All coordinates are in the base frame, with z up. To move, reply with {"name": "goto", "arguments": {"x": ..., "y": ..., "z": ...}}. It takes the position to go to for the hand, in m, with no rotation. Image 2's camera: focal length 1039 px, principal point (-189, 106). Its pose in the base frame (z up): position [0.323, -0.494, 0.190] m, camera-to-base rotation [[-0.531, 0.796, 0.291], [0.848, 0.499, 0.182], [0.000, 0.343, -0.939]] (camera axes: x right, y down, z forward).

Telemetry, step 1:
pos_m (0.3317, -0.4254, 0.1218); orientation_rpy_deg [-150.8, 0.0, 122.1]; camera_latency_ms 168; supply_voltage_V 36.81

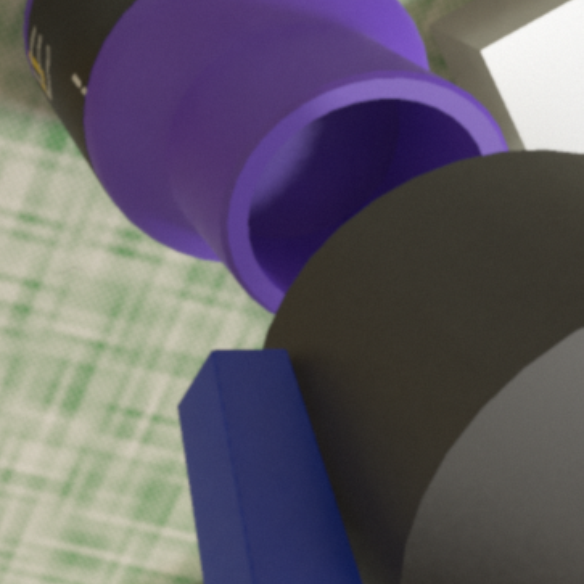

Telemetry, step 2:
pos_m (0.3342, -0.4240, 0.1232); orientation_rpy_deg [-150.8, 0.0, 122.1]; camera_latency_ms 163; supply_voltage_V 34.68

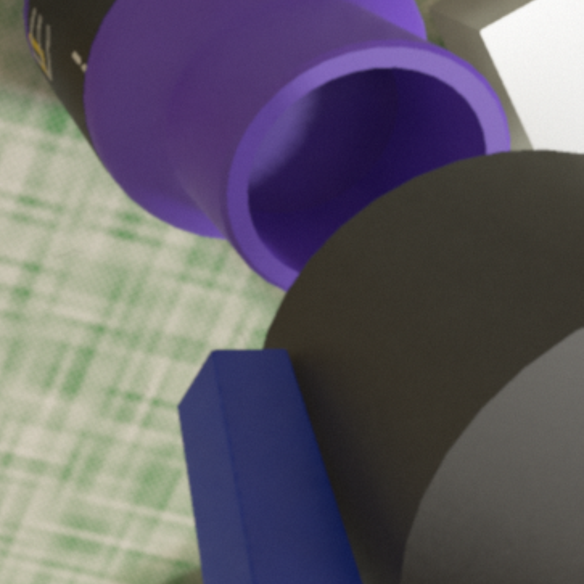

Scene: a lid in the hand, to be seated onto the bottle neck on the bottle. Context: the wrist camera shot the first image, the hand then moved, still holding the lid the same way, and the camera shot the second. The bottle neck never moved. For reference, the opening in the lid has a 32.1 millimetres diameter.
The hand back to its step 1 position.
{"name": "goto", "arguments": {"x": 0.3317, "y": -0.4254, "z": 0.1218}}
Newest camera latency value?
163 ms
